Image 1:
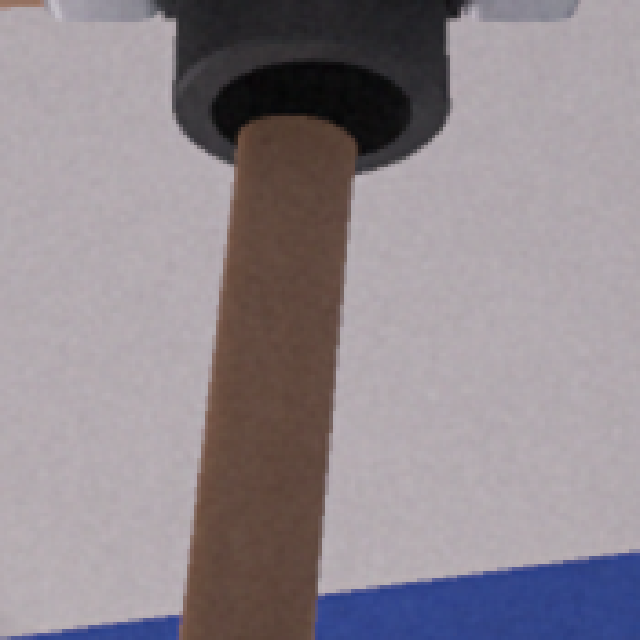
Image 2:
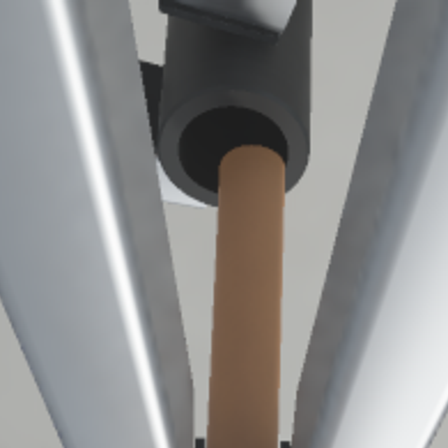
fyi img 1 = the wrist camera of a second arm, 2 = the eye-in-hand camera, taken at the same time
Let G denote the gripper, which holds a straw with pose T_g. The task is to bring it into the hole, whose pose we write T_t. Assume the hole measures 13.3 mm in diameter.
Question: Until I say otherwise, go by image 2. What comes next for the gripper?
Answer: Swing the straw's rear end 5° toward the camera, pivoting on its tip. Shift the straw 2.4 mm left. Then guide it straight in.
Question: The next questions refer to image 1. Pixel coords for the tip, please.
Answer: (297, 144)
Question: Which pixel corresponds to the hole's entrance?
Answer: (311, 113)
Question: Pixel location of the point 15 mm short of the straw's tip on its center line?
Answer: (275, 352)
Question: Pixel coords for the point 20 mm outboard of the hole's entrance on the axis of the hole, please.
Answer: (311, 395)
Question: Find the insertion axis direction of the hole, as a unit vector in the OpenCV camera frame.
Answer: [0.00, -0.85, 0.53]
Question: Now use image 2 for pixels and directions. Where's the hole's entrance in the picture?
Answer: (233, 152)
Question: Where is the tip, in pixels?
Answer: (252, 169)
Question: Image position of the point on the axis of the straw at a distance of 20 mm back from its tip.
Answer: (247, 307)
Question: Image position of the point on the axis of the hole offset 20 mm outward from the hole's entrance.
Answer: (226, 279)
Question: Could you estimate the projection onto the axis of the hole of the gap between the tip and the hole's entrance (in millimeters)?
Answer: 0.7
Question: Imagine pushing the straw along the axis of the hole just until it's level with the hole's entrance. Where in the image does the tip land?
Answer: (252, 165)
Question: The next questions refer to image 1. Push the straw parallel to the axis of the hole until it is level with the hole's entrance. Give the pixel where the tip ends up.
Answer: (297, 135)
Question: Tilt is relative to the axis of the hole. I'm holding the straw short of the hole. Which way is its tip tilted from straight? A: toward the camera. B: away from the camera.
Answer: A
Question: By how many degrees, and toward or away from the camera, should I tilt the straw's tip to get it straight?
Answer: 2 degrees, away from the camera.
